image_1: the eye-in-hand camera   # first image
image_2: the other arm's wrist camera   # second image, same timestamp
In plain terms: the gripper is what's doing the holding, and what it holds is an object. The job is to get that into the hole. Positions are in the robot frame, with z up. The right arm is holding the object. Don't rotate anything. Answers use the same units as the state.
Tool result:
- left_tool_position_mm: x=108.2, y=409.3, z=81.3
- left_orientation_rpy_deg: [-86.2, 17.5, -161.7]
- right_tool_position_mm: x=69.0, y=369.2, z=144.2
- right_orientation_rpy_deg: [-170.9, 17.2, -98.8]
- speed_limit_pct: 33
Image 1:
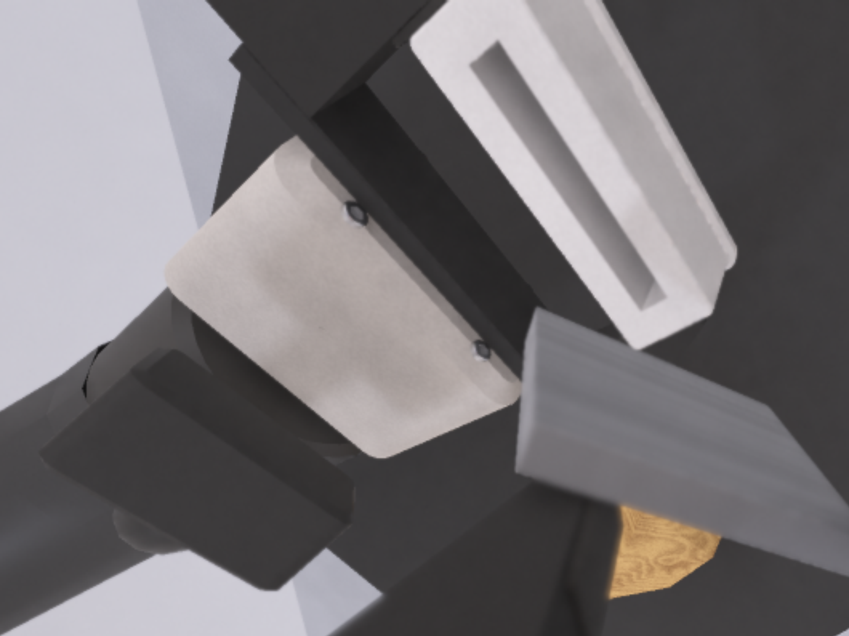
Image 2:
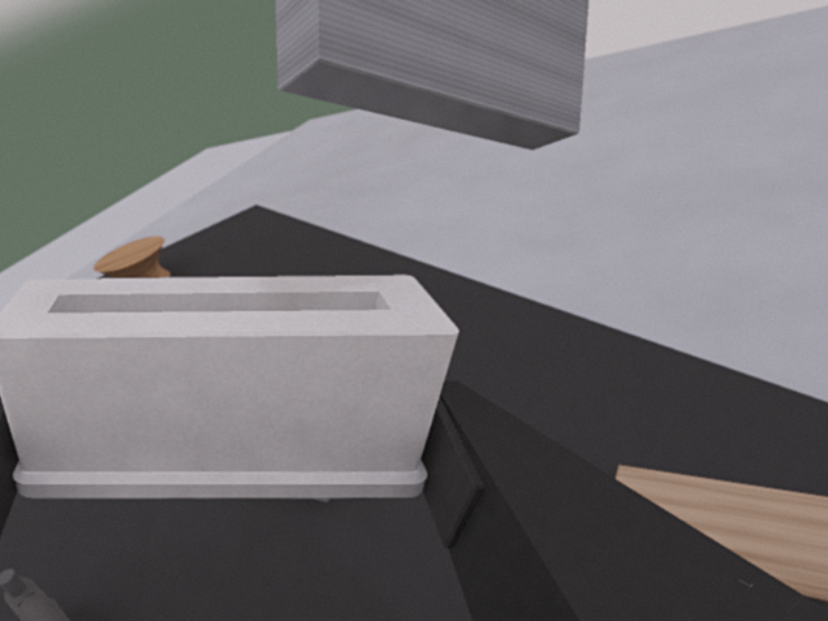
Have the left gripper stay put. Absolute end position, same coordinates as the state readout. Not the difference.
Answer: x=108.2, y=409.3, z=81.3
